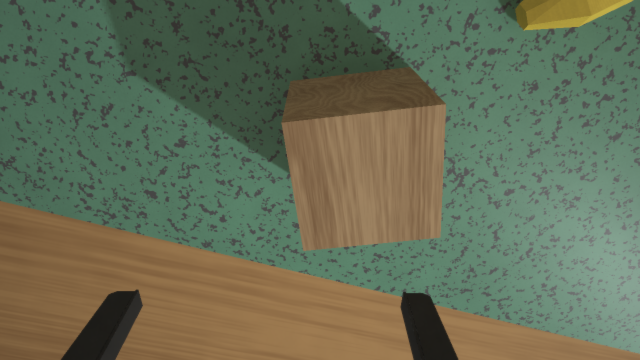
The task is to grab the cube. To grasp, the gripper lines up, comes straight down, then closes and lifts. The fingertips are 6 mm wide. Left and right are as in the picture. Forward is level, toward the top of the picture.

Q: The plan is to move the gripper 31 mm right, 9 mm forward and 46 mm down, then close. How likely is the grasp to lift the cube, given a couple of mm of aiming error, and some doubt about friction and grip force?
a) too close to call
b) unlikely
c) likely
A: a

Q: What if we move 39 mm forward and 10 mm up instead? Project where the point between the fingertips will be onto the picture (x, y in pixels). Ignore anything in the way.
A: (254, 187)

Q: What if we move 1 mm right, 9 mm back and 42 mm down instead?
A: (286, 231)

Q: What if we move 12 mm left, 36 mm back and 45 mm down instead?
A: (257, 280)

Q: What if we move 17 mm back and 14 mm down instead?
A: (279, 304)

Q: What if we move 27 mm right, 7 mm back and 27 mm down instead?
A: (361, 252)

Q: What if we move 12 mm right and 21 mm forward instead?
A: (316, 232)
